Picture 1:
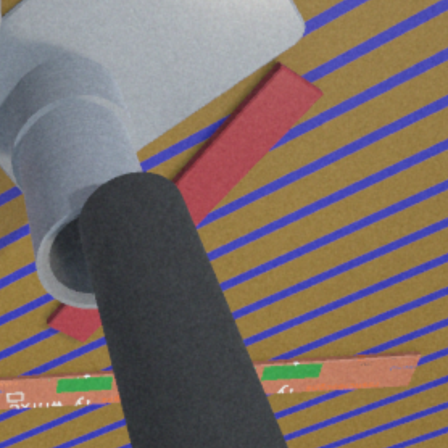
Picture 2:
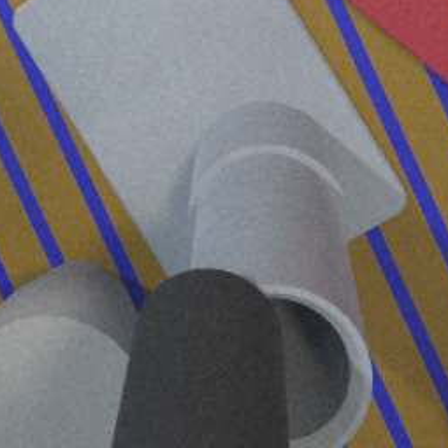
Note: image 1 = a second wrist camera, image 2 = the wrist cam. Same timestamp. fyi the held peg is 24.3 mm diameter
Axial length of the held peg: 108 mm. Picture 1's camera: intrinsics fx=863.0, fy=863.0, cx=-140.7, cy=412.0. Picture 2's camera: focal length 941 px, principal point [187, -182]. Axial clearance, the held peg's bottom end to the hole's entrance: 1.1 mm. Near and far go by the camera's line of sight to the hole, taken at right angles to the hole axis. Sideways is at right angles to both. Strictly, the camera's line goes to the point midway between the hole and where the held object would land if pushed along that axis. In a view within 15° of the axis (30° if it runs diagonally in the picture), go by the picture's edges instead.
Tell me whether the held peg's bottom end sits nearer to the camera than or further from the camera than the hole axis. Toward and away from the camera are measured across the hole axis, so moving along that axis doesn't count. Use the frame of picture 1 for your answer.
Nearer
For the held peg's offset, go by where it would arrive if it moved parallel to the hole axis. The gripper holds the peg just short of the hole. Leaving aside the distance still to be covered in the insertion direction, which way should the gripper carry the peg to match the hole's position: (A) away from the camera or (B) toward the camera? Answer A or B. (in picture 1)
A
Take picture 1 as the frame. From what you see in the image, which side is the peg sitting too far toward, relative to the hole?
The right
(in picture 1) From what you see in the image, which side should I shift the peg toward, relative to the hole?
The left
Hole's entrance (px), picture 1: [101, 257]
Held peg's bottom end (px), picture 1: [130, 218]
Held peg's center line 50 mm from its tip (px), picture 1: [176, 357]
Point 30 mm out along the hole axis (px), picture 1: [121, 335]
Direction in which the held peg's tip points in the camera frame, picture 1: [0.05, -0.70, 0.71]
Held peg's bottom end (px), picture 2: [208, 340]
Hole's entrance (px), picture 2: [275, 378]
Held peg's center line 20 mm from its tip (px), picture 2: [202, 426]
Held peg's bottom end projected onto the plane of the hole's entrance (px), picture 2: [208, 336]
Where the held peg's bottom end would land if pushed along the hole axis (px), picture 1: [130, 215]
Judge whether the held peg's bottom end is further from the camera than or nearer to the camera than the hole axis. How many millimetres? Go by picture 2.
Nearer, 6.6 mm
